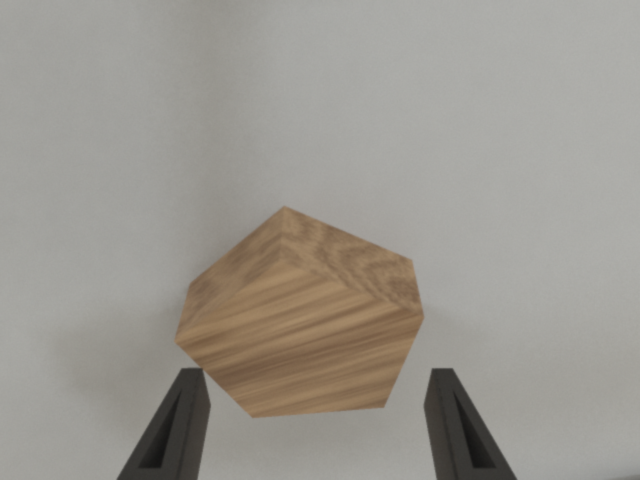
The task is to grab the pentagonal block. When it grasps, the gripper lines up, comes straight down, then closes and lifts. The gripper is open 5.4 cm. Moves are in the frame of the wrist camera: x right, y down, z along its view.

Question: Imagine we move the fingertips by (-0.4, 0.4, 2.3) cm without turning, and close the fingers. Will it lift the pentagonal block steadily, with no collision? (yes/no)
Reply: yes
